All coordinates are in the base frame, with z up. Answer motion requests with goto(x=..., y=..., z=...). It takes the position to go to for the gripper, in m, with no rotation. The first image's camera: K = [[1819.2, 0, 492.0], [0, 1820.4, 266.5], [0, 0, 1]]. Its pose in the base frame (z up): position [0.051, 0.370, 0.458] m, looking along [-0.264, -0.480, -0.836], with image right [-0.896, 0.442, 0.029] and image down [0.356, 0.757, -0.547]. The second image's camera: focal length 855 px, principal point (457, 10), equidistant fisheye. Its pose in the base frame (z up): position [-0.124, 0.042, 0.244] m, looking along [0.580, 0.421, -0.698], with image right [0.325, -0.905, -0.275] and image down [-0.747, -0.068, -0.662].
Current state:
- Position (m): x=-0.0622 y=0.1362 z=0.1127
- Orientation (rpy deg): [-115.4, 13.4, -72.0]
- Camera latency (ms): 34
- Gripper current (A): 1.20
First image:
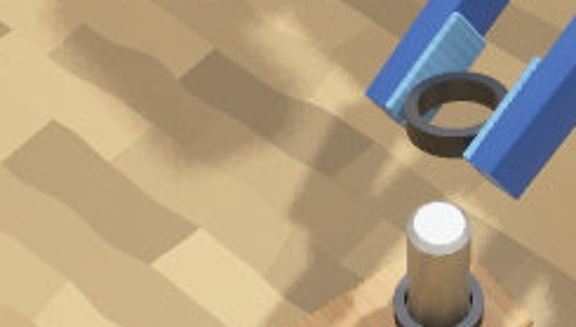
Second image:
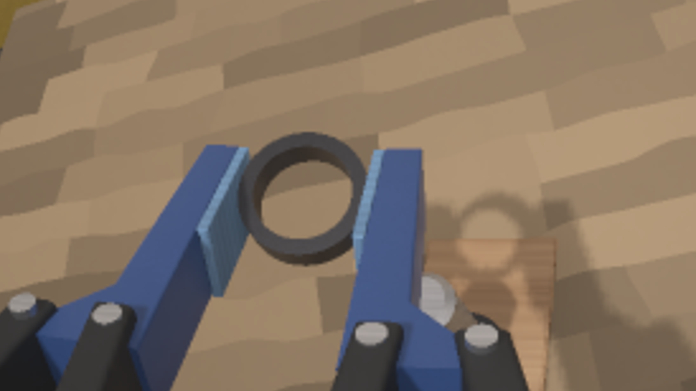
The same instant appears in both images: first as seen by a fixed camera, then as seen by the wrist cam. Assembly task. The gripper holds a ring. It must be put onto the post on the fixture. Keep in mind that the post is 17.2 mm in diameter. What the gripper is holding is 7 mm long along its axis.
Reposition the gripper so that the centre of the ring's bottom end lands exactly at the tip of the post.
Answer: goto(x=-0.0602, y=0.1298, z=0.0647)
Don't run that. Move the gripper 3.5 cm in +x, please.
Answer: goto(x=-0.0272, y=0.1362, z=0.1127)
